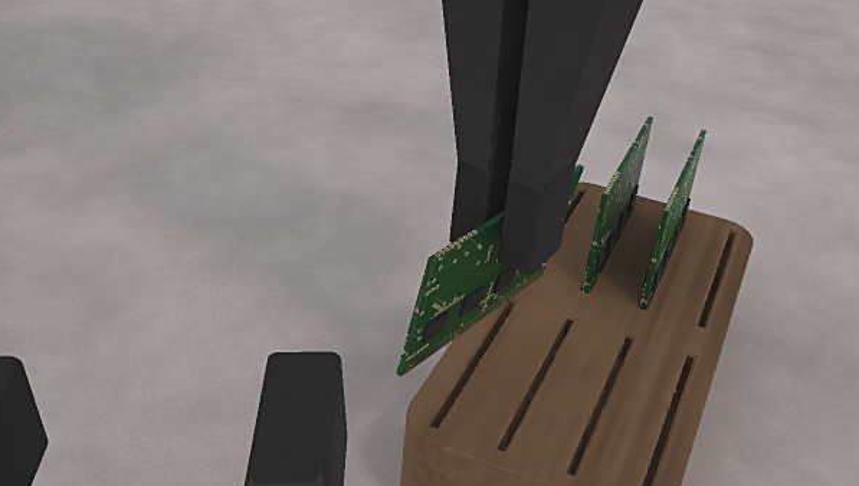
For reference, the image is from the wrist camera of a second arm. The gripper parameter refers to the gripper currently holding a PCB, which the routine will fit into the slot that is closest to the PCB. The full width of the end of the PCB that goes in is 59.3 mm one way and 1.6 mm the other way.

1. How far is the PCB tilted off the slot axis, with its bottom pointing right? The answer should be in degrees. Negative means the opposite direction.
-8
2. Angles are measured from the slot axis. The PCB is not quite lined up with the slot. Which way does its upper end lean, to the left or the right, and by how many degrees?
To the right, 8°
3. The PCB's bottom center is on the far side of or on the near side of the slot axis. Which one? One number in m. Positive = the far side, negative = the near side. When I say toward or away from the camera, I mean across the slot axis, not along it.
-0.001
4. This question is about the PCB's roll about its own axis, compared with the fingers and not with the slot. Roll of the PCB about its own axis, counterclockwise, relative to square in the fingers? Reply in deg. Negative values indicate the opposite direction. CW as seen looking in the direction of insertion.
-7
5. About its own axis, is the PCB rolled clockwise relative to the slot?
Yes
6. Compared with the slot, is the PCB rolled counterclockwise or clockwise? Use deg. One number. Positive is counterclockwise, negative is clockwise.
-17
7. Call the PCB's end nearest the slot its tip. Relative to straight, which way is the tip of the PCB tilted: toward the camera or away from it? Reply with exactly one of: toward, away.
away
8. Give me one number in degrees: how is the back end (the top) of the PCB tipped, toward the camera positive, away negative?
+7°
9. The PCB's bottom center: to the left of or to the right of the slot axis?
Left
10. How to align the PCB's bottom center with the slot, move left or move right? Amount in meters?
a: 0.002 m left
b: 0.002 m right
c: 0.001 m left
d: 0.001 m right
b
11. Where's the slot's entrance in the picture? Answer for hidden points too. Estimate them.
x=476, y=357
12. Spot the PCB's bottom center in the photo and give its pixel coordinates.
x=474, y=321
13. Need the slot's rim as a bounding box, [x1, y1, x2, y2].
[430, 300, 515, 425]
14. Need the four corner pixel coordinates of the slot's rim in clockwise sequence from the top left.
x=509, y=300, x=515, y=302, x=438, y=425, x=430, y=422
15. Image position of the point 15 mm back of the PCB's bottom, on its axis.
x=488, y=280
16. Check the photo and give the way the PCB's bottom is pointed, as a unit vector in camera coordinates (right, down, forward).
[-0.22, 0.71, 0.67]
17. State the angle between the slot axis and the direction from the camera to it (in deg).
52
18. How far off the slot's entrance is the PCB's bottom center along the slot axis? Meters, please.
0.012 m
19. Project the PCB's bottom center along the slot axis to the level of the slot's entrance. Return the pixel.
x=469, y=358
